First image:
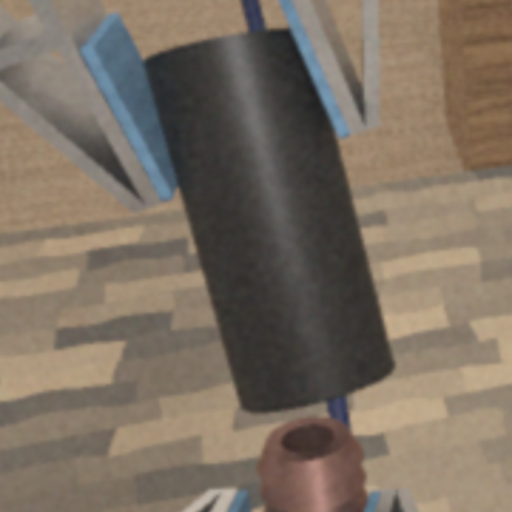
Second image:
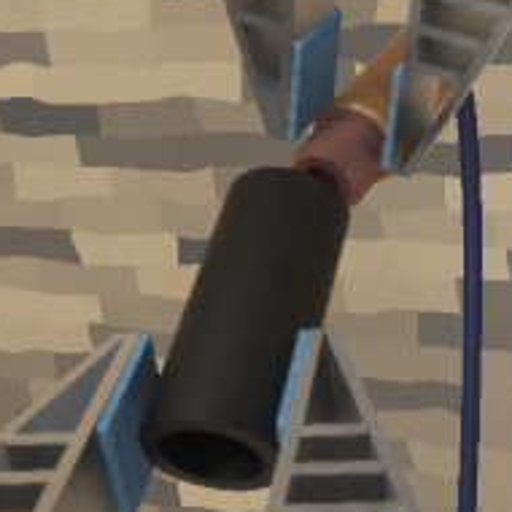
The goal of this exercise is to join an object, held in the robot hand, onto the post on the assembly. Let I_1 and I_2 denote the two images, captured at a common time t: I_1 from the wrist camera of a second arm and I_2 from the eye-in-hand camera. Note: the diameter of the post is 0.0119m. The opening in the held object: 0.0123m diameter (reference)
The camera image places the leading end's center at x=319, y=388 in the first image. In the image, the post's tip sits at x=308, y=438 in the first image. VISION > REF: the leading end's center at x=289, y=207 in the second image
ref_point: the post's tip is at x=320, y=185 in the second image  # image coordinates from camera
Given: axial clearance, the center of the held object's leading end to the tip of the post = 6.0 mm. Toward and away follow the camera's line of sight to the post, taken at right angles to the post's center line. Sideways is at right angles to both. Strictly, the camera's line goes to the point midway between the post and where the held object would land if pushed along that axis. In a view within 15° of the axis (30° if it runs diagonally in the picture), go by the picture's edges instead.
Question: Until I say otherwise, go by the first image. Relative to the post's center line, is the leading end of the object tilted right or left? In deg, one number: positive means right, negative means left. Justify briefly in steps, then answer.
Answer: Leading end at x=319, y=388
30 mm back along its center line: x=247, y=117
If it were straight, that would be at x=286, y=122
The difference has a component of 39.5 px left
At about 10.21 px/mm, that's 39.5 / 10.21 = 3.9 mm
Its back end leans asin(3.9 / 30) = 7° that way, so its leading end points right
Final answer: 7
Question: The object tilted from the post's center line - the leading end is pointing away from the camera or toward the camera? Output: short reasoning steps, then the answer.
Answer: If it were straight, the object would be seen about 61° from end-on
It's seen about 80° from end-on
Its back end leans 80 - 61 = 19° away from the camera, so its leading end points toward the camera
Final answer: toward
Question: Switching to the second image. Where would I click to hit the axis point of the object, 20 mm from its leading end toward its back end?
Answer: x=251, y=328
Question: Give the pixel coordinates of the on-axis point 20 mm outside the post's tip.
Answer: x=253, y=262
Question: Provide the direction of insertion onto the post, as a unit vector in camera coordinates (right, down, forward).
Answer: [0.27, -0.47, 0.84]
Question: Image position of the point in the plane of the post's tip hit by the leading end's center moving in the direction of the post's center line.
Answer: x=308, y=185
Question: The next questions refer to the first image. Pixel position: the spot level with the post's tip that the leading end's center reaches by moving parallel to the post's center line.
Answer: x=325, y=435
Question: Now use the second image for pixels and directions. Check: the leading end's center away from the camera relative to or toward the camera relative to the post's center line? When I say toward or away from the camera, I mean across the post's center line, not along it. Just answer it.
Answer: away
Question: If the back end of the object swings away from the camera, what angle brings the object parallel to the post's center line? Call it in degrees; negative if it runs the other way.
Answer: -8
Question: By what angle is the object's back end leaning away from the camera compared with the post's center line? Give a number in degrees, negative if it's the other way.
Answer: 8
